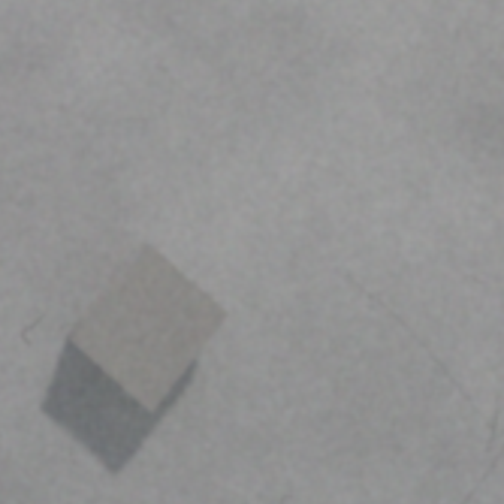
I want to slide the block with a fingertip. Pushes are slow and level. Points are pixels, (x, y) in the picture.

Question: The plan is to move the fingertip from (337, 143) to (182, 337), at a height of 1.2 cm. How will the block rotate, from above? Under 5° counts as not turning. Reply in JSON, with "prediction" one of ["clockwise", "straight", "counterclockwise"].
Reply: {"prediction": "clockwise"}
